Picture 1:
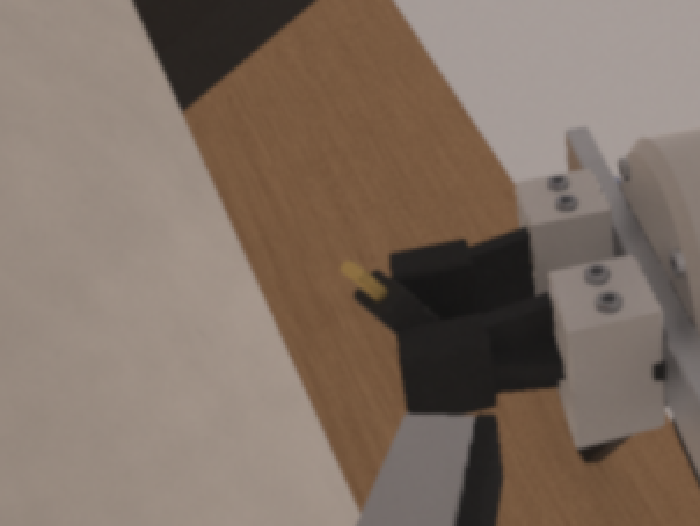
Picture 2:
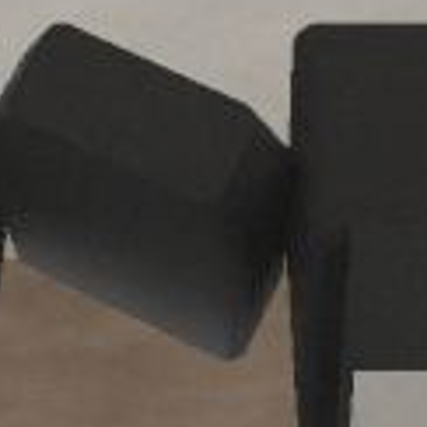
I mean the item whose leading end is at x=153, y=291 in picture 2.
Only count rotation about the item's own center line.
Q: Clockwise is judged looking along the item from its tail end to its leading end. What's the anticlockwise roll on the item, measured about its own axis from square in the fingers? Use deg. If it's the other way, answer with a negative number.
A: -26

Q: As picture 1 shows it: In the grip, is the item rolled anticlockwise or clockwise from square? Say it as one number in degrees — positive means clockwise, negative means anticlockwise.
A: -26

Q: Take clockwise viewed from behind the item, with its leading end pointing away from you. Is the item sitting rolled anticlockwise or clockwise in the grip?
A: Clockwise
